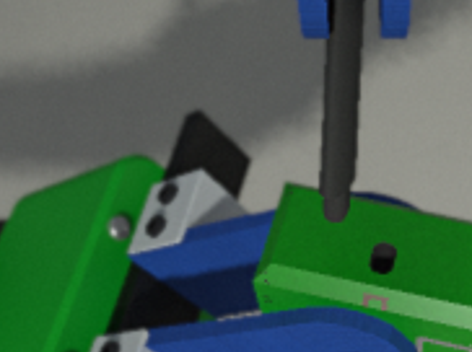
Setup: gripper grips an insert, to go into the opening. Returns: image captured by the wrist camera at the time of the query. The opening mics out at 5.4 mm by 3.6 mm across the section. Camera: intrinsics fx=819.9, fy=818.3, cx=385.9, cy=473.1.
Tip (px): (336, 215)
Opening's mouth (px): (383, 258)
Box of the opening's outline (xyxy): [370, 243, 396, 273]
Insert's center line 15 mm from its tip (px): (341, 112)
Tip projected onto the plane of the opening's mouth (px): (338, 247)
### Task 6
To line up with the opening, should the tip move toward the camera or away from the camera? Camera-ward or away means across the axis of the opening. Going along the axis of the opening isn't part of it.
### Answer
Toward
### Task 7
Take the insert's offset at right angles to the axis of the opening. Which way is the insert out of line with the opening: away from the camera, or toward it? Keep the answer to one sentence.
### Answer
It is out of line away from the camera.
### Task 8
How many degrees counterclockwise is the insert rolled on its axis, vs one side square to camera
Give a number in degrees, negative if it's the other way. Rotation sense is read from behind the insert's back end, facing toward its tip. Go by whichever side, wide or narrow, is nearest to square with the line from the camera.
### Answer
-14.1
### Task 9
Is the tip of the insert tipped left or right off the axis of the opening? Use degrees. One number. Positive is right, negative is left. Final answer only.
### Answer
-4.5
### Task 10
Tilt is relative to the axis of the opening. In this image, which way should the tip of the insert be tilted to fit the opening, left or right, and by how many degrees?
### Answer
Right, 4.5 degrees
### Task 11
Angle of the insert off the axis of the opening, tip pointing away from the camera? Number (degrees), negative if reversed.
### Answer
-27.5
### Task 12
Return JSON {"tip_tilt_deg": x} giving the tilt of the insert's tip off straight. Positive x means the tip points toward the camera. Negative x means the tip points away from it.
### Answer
{"tip_tilt_deg": 27.5}
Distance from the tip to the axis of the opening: 7.3 mm
